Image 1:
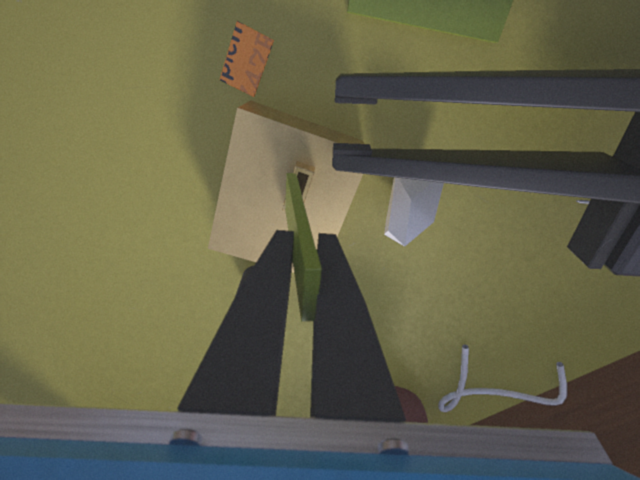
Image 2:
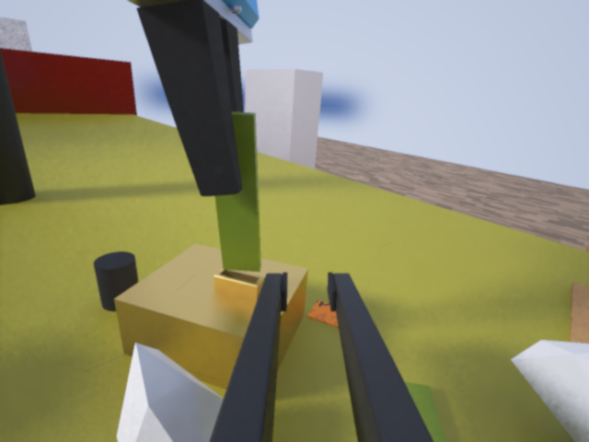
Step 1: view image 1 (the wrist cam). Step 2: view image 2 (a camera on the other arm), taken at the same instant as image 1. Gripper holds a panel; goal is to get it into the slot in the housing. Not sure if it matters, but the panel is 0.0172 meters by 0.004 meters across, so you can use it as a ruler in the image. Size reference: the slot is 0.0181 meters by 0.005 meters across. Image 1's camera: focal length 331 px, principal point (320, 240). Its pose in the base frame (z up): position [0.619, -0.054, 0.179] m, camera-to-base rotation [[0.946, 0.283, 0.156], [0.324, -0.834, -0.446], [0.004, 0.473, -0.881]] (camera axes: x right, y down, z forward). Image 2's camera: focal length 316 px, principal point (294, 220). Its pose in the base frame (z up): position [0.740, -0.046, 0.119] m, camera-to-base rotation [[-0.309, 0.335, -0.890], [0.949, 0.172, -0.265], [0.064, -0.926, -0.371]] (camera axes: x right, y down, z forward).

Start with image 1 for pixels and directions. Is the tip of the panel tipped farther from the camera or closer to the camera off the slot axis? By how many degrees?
Closer, 1°
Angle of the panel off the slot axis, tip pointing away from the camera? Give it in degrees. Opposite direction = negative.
-1
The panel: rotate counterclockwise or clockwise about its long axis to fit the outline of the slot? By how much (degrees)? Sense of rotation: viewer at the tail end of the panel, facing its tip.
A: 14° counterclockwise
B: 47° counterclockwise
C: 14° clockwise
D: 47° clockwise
C
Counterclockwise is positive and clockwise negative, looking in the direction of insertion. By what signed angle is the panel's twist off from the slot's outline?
+14°
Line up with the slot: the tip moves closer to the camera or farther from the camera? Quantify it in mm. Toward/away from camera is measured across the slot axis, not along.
Farther, 0.3 mm
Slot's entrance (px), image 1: (297, 192)
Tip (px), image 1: (290, 192)
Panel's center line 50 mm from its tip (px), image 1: (302, 254)
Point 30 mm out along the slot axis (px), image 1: (293, 220)
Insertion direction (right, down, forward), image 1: [0.00, -0.47, 0.88]
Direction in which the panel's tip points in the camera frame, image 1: [-0.15, -0.50, 0.85]
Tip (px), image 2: (242, 268)
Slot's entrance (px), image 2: (239, 276)
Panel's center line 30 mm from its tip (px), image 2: (238, 212)
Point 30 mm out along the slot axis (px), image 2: (239, 215)
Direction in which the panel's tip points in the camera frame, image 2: [-0.02, 0.86, 0.50]
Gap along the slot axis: 2.4 mm
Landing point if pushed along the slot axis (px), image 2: (242, 272)
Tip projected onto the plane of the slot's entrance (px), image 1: (290, 190)
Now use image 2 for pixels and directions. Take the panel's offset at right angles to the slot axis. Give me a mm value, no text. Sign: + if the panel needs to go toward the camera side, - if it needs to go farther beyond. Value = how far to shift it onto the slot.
2.9
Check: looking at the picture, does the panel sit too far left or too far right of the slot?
Too far right
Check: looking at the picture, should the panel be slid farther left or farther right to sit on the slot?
Farther left
